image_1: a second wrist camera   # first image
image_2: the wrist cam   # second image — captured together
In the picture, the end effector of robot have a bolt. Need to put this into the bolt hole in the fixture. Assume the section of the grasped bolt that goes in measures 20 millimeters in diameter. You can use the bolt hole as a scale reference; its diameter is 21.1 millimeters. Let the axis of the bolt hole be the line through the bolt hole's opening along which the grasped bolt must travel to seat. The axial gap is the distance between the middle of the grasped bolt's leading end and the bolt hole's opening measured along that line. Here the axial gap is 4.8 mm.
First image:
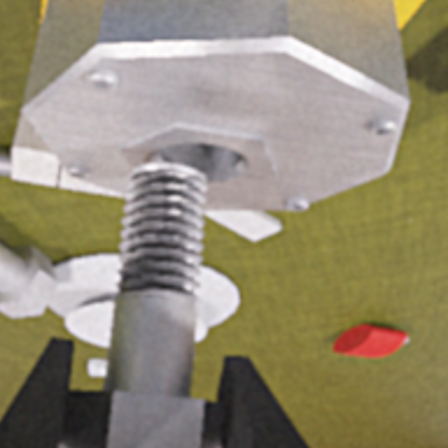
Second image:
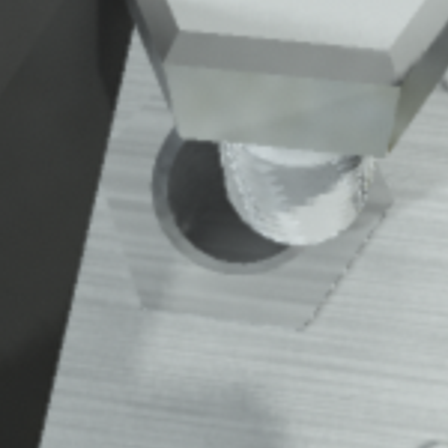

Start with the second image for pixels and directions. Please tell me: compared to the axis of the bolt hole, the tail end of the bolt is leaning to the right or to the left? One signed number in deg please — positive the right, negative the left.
0

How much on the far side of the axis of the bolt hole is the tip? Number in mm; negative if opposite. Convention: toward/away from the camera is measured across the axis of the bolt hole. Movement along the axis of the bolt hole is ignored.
-0.9

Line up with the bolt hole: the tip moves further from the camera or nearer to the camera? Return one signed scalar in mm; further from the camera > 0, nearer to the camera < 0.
0.9
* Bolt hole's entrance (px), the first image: (199, 164)
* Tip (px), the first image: (167, 177)
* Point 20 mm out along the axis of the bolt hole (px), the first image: (194, 238)
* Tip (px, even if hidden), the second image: (299, 172)
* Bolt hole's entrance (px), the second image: (242, 180)
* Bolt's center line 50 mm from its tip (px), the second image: (300, 11)
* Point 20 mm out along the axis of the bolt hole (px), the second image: (236, 130)
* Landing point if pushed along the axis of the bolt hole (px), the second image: (299, 183)
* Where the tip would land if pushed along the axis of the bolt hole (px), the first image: (169, 160)
